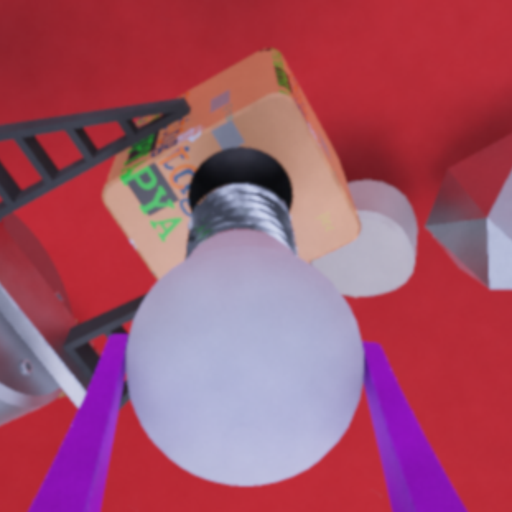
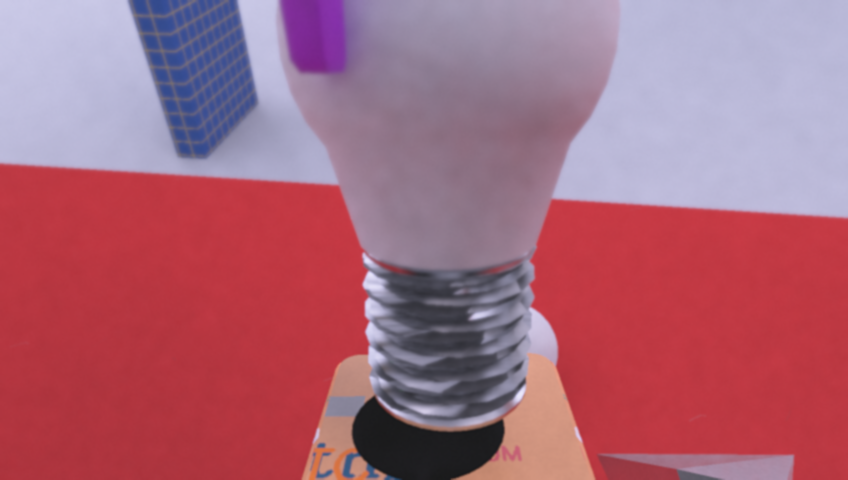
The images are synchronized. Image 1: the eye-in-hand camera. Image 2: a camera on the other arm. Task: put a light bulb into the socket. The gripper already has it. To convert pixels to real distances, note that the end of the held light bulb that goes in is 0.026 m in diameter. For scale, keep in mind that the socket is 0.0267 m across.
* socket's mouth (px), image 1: [240, 196]
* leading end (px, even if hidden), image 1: [240, 229]
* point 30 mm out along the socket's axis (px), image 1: [242, 251]
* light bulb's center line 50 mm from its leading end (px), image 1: [243, 350]
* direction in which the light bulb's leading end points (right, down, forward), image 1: [0.02, -0.43, 0.90]
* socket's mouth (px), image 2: [428, 424]
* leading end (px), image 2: [449, 382]
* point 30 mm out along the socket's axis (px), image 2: [422, 266]
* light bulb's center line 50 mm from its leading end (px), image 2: [446, 62]
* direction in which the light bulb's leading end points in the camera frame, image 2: [0.02, 0.93, 0.36]
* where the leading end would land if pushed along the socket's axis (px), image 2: [449, 432]
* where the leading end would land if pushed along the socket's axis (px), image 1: [240, 212]
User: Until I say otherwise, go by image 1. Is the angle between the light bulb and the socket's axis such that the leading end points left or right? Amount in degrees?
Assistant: 0.0 deg
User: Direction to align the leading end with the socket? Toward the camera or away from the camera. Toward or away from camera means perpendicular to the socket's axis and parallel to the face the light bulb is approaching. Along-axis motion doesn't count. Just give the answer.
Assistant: toward
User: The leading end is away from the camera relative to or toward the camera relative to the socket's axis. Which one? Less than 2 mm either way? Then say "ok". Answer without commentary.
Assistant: away
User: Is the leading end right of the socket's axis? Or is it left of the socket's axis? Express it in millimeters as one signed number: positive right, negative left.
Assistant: -0.2
